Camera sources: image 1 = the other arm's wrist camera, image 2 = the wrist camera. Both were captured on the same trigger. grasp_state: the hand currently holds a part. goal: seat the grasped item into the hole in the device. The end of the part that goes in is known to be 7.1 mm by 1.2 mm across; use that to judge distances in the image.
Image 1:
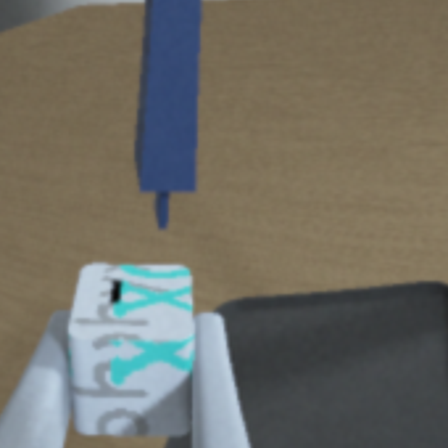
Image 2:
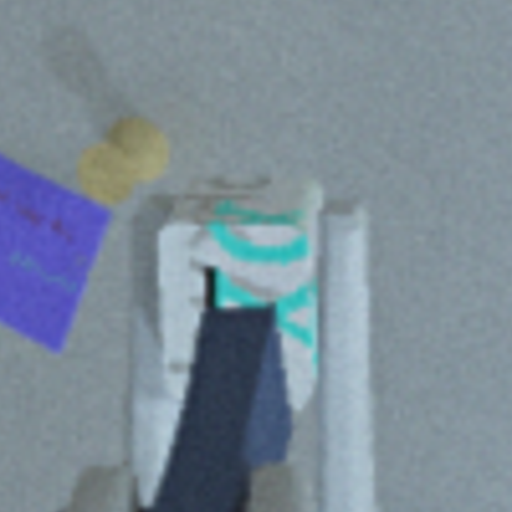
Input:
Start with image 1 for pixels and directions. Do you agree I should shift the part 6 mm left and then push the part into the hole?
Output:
Not yet. Swing the part's back end 3 deg left, pivoting on its leading end. Twist it 6 deg clockwise, as seen from its back end. Then make that move, and guide it straight in.
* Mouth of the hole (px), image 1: x=116, y=291
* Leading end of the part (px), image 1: x=160, y=219
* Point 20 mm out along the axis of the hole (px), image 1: x=113, y=159
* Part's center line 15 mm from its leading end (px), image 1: x=166, y=114
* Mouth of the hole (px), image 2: x=211, y=296
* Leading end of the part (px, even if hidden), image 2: x=254, y=339
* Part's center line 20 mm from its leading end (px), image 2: x=233, y=433
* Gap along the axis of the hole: 11 mm
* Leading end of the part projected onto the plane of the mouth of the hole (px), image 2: x=269, y=296
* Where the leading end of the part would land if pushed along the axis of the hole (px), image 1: x=160, y=290
